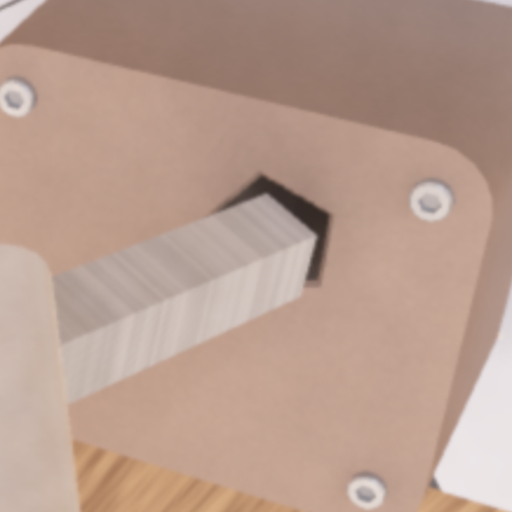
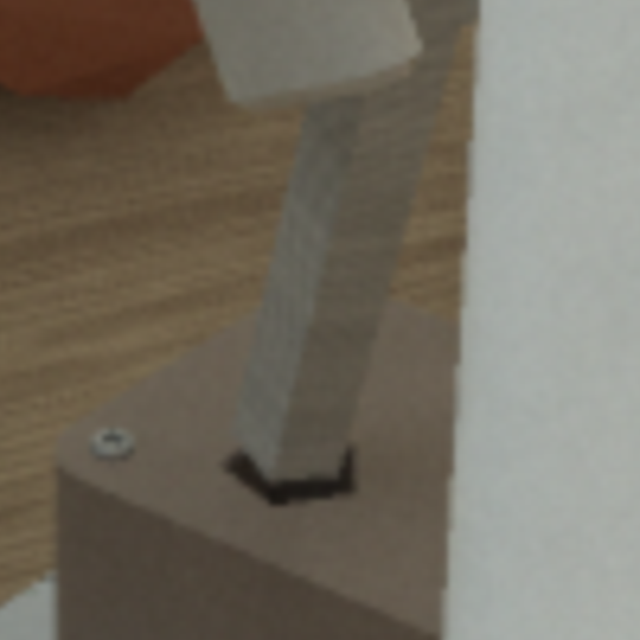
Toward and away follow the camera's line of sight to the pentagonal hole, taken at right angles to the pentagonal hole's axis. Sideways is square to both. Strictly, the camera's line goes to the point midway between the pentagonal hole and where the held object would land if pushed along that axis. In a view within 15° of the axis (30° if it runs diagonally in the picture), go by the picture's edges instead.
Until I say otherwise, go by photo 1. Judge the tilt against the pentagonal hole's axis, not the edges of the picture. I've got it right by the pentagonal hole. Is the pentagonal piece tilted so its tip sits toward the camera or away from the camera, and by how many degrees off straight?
Tip away from the camera, 3.4°
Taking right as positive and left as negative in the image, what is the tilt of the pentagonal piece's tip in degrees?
18.1°
